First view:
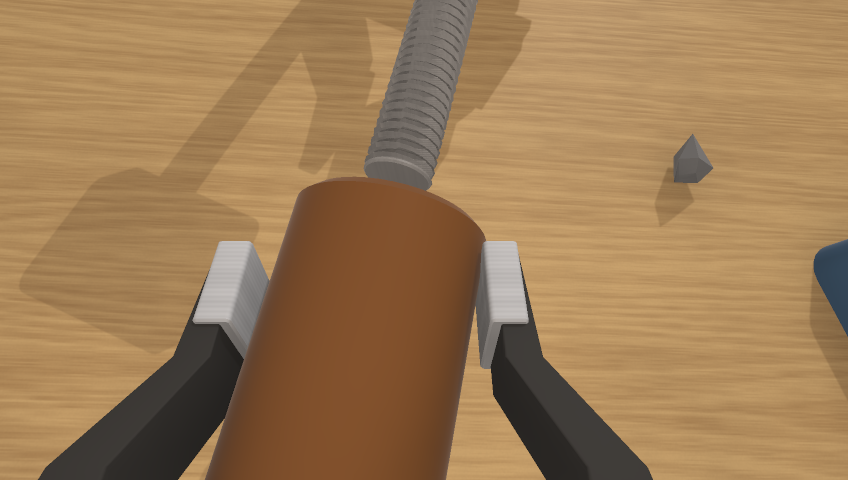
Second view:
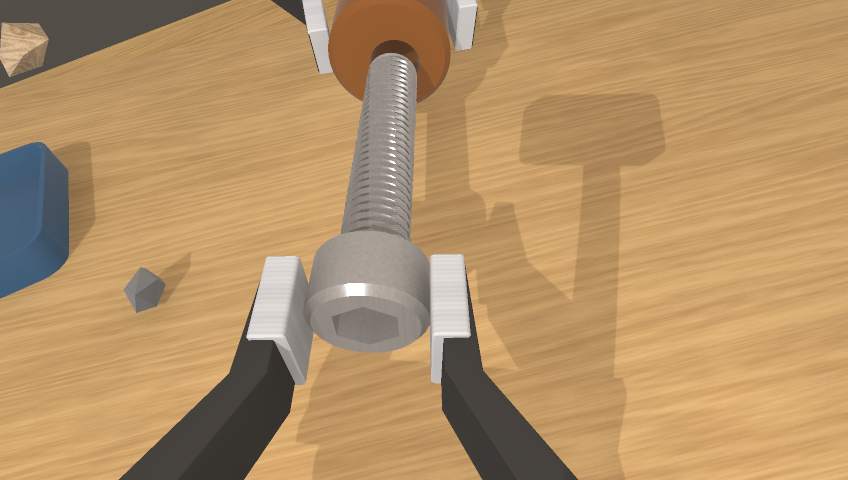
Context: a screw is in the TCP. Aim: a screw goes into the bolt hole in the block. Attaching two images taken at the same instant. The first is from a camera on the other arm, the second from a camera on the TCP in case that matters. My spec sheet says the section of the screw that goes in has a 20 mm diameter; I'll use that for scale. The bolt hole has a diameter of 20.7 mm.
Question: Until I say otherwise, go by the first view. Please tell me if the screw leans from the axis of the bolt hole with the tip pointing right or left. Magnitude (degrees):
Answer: 1 degree left

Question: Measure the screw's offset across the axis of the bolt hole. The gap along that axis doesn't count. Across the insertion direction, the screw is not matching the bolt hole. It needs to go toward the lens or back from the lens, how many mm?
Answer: Back from the lens, 2.2 mm.

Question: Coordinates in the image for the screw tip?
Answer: [396, 178]

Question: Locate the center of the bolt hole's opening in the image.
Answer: [386, 220]

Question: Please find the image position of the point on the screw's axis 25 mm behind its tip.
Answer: [417, 104]

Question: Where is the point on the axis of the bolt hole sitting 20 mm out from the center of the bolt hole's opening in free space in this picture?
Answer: [401, 157]

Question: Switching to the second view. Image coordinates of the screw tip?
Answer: [392, 74]

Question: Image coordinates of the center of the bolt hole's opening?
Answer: [394, 63]

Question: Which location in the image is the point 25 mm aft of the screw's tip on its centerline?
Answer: [388, 111]

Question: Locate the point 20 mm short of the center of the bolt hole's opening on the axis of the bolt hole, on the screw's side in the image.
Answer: [393, 90]

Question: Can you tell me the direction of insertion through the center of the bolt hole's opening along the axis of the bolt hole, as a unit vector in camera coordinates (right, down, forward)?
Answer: [-0.01, -0.76, 0.65]

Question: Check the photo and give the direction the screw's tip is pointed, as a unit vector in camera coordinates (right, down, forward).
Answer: [0.01, -0.76, 0.65]

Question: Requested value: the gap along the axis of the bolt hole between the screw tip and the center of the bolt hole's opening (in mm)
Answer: 12.1

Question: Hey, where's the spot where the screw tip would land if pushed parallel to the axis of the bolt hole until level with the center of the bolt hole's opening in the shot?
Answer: [393, 58]

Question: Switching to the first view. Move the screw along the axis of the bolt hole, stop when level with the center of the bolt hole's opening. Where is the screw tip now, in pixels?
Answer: [386, 218]

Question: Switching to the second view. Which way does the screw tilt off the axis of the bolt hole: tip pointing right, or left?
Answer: right

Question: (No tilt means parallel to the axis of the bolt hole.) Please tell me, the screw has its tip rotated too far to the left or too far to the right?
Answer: Too far to the right.
